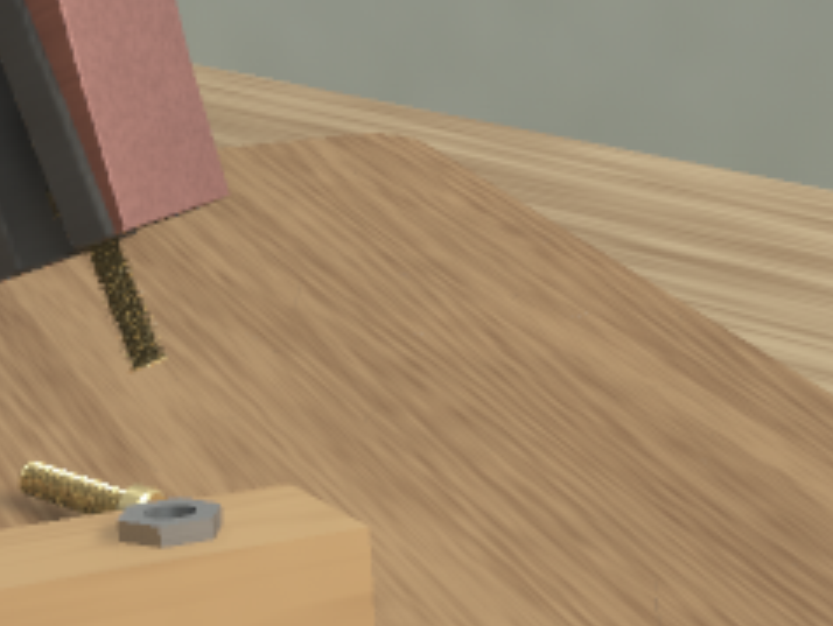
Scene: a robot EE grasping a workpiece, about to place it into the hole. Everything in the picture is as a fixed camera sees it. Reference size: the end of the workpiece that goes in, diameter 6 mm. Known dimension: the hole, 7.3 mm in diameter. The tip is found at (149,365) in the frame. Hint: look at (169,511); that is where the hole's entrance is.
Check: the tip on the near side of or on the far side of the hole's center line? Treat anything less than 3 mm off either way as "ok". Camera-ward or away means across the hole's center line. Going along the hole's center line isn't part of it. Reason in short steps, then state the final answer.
Tip at (149,365), hole at (169,511)
Gap along the axis ≈ 20.7 mm
Pushed straight in, it lands at (160,515)
Its miss has a component of 2.9 px to the near side
Scale that way ≈ 1.9 px/mm
Offset = 2.9 / 1.9 = 1.5 mm
So: ok
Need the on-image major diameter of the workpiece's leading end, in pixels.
43 px
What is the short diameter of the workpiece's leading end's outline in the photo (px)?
1 px
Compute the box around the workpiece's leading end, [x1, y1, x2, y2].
[129, 357, 169, 373]
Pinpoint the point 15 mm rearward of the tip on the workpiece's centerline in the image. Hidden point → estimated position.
(108,260)
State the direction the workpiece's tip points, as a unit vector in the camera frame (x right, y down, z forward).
[0.36, 0.93, 0.03]
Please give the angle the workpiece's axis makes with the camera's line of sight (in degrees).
89°
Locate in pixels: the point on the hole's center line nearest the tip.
(158,362)
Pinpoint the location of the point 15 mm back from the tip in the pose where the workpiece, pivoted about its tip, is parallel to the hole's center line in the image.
(141,254)
